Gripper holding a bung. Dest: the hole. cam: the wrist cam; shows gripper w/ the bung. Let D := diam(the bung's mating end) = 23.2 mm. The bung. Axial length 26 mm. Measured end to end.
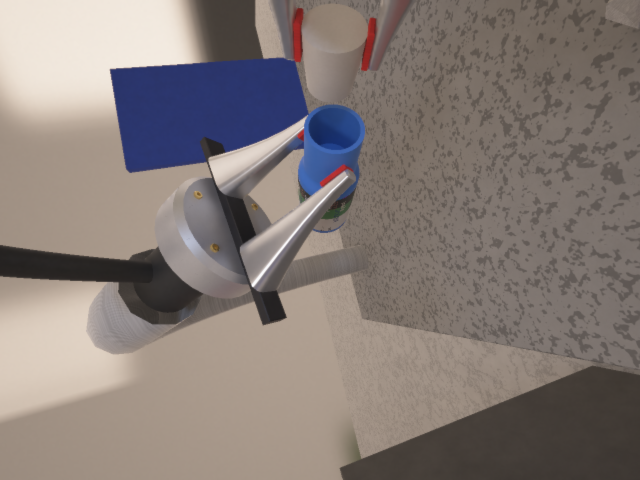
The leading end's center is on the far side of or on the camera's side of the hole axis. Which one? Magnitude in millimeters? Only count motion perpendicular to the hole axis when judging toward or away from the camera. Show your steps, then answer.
Leading end at (329, 83), hole at (334, 128)
Gap along the axis ≈ 9.9 mm
Pushed straight in, it lands at (328, 101)
Its miss has a component of 26.3 px away from the camera
Scale that way ≈ 1.69 px/mm
Offset = 26.3 / 1.69 = 15.6 mm
Answer: Far side, 15.6 mm
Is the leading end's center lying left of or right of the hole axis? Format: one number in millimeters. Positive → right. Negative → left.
-4.4
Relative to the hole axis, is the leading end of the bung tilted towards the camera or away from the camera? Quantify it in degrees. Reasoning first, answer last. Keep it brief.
If it were straight, the bung would be seen about 48° from end-on
It's seen about 45° from end-on
Its back end leans 48 - 45 = 3° towards the camera, so its leading end points away from the camera
Answer: Away, 3°
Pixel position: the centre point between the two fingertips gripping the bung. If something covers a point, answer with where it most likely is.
(331, 59)
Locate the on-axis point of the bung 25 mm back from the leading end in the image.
(334, 29)
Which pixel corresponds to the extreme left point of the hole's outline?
(308, 125)
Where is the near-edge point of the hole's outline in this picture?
(332, 149)
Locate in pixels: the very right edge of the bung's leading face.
(352, 86)
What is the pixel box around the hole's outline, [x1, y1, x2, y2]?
[308, 107, 360, 150]
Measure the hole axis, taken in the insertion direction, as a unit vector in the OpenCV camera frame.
[-0.05, 0.35, 0.93]
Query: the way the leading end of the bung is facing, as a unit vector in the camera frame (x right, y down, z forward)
[-0.04, 0.31, 0.95]
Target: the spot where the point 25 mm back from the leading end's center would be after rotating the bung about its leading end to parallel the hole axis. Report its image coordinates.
(334, 27)
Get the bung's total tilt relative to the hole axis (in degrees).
3°
